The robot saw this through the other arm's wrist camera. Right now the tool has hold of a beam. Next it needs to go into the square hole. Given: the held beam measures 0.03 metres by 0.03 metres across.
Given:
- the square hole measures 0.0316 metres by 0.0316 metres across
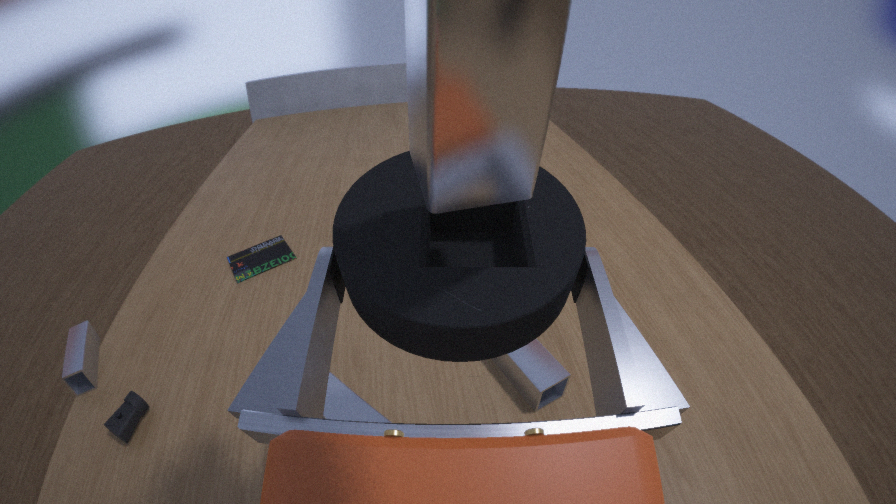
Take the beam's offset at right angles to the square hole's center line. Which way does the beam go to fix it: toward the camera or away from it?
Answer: Toward the camera, 1 mm.
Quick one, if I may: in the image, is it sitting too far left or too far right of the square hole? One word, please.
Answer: left
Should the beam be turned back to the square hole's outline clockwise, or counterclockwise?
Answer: clockwise
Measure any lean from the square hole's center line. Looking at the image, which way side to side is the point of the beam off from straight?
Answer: Left
